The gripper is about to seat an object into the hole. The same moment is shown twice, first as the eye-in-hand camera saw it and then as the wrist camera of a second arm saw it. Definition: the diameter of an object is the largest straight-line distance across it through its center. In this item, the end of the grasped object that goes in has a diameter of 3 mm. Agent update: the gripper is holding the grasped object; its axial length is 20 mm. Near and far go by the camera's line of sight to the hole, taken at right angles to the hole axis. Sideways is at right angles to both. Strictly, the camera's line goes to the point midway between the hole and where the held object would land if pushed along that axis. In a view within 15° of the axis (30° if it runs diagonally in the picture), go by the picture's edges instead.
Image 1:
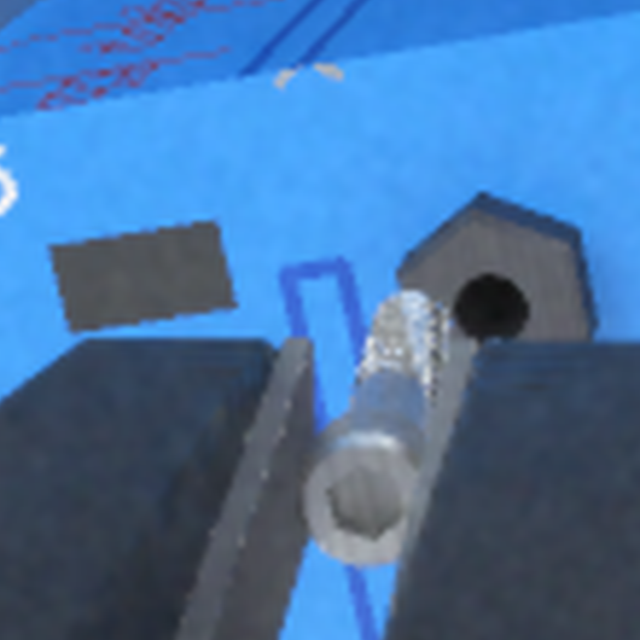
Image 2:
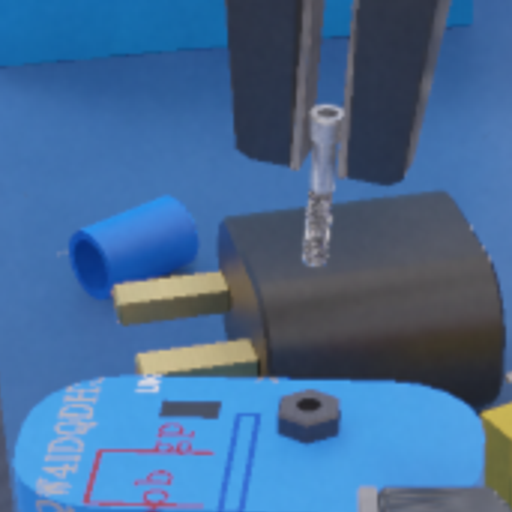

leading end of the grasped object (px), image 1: (411, 326)
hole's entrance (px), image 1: (491, 310)
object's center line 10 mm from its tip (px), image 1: (390, 409)
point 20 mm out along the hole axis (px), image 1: (408, 460)
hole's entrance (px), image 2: (308, 404)
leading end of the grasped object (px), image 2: (314, 260)
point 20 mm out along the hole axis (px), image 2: (305, 262)
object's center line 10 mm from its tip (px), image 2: (321, 187)
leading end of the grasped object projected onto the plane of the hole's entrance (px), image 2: (317, 386)
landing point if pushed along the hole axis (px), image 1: (485, 205)
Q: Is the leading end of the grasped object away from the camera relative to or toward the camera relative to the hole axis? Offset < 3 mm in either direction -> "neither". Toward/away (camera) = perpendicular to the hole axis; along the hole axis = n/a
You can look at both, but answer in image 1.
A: toward
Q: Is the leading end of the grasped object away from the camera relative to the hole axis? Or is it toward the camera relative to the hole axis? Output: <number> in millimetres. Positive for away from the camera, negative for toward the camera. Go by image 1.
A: -4
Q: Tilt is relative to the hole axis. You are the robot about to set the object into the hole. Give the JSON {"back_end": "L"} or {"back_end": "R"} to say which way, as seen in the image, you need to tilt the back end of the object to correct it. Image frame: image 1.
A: {"back_end": "L"}
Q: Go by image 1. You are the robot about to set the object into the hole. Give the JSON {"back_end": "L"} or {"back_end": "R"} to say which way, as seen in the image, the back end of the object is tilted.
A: {"back_end": "R"}
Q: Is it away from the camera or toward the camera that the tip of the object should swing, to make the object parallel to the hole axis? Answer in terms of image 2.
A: toward
